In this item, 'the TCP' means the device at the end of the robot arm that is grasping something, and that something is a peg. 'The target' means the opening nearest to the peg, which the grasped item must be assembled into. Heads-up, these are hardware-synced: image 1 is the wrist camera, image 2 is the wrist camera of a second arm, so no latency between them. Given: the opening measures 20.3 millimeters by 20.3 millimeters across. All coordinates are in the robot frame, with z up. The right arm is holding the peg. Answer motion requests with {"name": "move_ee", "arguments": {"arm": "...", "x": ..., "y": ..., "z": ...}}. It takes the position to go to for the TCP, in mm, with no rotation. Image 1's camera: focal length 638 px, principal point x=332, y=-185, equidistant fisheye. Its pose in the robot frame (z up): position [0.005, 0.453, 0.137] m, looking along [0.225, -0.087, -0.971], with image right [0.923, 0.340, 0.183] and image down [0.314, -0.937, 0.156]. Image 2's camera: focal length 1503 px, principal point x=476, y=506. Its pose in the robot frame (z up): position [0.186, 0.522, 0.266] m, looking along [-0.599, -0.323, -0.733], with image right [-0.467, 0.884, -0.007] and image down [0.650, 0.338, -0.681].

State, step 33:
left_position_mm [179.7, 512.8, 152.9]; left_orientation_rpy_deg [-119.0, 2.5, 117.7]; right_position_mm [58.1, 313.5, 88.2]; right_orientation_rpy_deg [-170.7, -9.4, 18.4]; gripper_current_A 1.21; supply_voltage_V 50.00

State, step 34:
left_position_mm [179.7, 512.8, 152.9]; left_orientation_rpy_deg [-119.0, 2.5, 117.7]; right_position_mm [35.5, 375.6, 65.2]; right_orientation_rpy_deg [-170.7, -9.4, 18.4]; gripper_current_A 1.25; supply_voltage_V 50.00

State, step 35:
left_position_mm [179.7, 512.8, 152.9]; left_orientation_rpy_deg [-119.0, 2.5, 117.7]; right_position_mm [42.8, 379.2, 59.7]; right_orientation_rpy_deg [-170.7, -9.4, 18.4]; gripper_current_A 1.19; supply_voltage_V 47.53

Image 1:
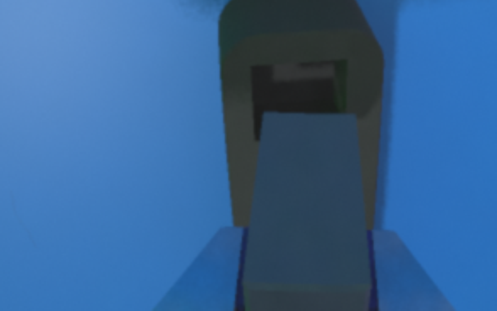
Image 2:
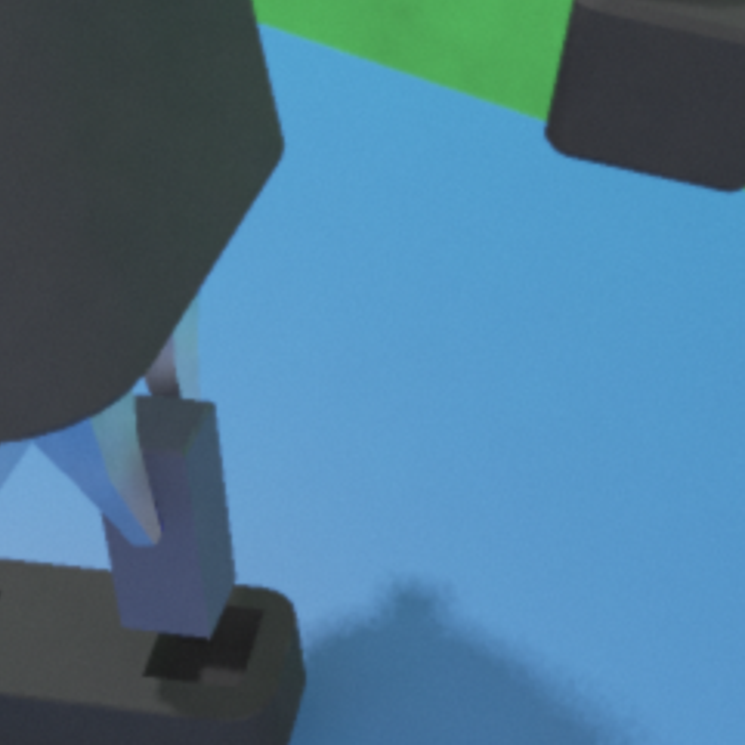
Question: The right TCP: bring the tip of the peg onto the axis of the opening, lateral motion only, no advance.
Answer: {"name": "move_ee", "arguments": {"arm": "right", "x": 41.5, "y": 382.1, "z": 59.7}}
